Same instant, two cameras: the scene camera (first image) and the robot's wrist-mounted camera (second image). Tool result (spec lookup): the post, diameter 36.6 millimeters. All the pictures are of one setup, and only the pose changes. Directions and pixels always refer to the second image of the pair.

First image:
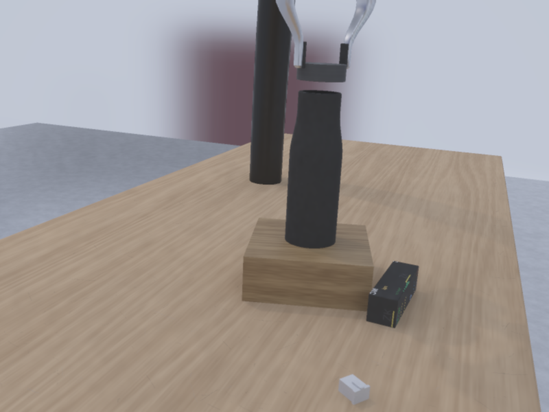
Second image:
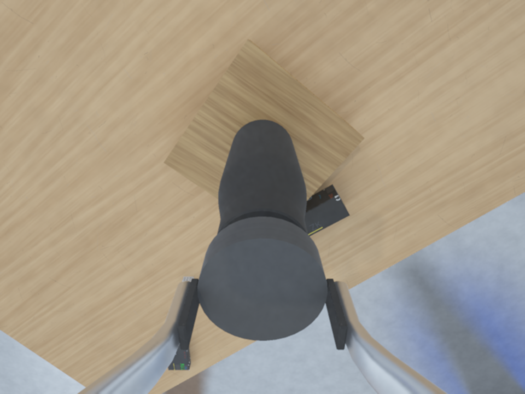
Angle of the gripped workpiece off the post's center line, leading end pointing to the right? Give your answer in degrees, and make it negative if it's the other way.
0
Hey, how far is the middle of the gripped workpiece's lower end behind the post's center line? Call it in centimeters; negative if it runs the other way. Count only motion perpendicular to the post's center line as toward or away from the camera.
0.0
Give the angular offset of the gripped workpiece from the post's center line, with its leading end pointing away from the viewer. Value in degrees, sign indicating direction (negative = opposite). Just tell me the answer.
0
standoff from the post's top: 1.0 cm

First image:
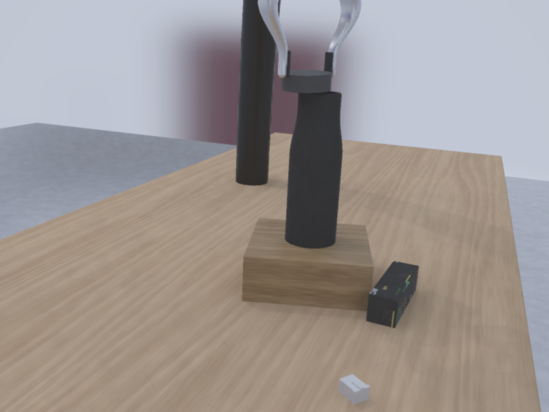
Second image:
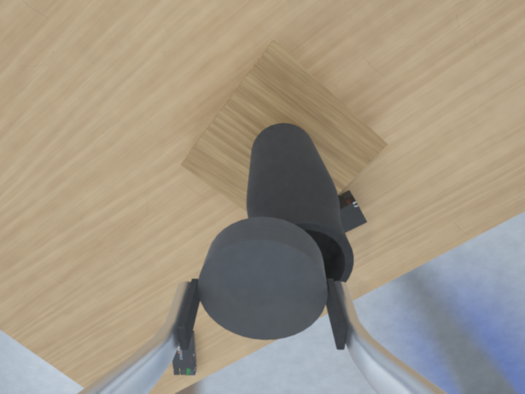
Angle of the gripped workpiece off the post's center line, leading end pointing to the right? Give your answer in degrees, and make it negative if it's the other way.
4
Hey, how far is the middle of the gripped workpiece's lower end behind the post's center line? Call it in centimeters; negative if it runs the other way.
-0.3
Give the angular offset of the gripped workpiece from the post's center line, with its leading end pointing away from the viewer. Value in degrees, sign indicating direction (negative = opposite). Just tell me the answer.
-1
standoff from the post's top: 0.2 cm

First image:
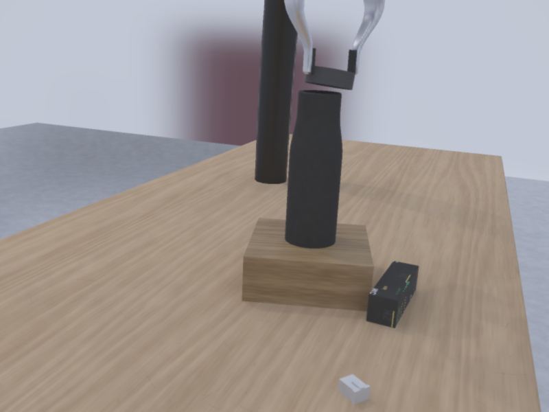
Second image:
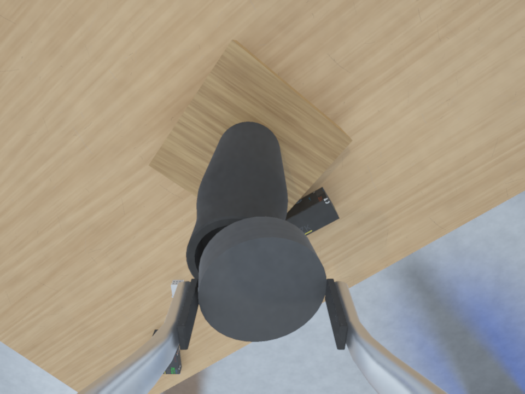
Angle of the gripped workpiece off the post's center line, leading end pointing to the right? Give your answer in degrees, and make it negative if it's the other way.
-9
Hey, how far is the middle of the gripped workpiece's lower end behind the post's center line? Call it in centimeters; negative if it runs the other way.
-0.1
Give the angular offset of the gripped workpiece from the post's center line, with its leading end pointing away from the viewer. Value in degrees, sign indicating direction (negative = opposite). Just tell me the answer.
2
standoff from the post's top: 0.5 cm

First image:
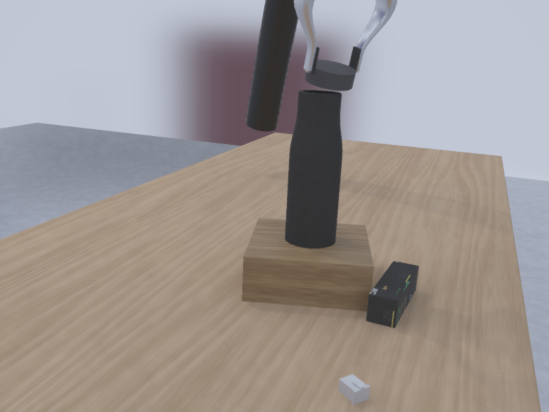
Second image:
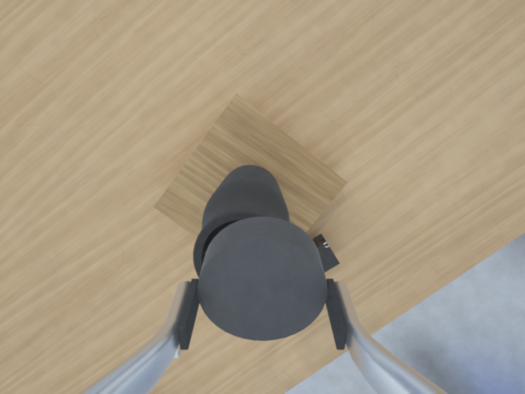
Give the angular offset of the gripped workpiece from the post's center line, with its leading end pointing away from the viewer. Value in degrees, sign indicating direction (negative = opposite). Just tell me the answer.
-14
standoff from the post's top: 0.8 cm
